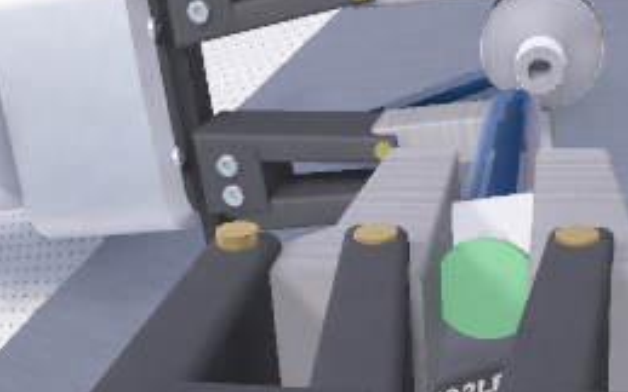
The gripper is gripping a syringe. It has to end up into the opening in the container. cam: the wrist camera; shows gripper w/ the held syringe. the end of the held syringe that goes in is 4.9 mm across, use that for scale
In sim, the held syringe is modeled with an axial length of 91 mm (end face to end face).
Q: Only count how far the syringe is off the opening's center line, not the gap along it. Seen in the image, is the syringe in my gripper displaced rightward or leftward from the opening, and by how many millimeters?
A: Leftward, 4.3 mm
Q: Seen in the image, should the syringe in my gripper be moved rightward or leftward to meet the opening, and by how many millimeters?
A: Rightward, 4.3 mm
